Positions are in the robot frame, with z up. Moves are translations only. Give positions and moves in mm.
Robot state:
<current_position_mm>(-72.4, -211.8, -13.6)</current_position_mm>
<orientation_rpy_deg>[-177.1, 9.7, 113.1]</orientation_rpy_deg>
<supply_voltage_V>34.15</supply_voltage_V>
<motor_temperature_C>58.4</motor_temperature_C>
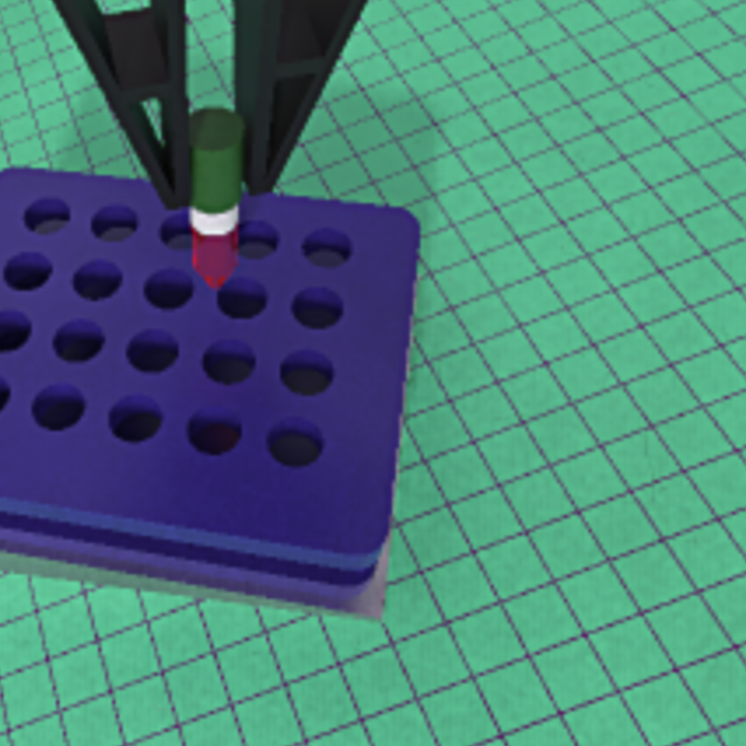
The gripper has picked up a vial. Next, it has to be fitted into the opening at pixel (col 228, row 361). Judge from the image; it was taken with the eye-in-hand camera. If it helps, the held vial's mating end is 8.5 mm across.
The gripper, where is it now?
(-72.4, -211.8, -13.6)
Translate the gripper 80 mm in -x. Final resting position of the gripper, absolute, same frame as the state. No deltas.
(-152.4, -211.8, -13.6)
